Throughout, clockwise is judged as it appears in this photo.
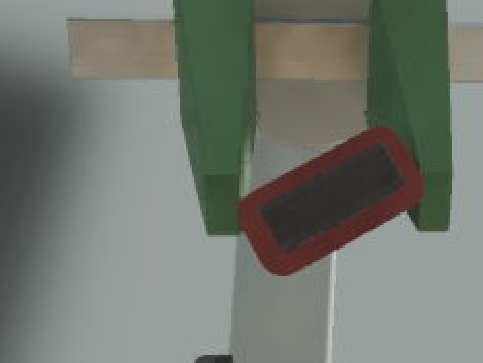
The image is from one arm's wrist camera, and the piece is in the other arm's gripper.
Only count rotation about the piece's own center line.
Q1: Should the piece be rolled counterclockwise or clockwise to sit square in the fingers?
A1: clockwise
